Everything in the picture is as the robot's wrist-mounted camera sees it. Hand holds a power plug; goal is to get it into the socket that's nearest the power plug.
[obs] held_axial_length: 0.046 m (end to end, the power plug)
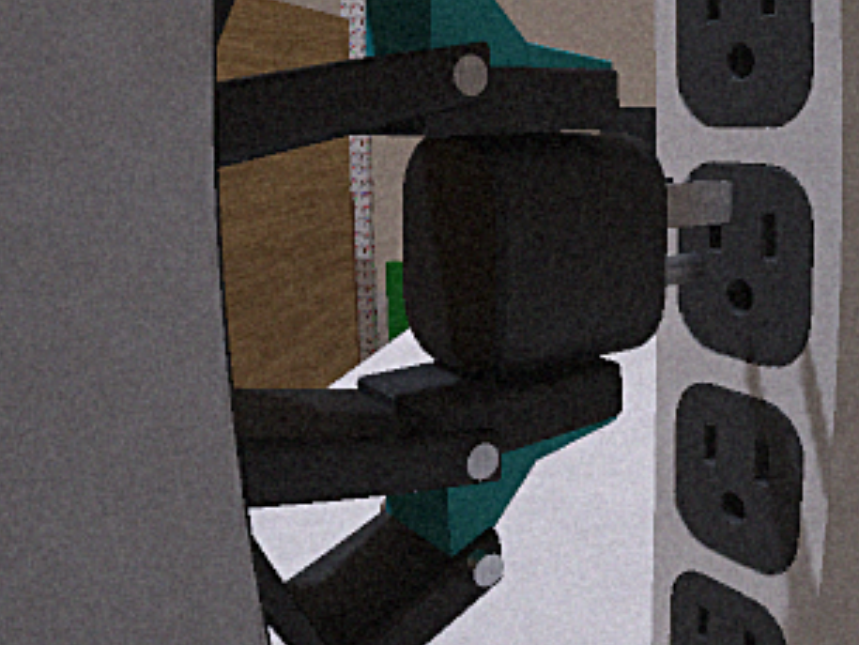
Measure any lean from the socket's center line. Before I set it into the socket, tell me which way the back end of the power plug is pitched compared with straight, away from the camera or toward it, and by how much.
Toward the camera by 3.1°
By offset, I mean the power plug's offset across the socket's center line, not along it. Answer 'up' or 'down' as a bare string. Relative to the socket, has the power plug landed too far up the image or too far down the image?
up
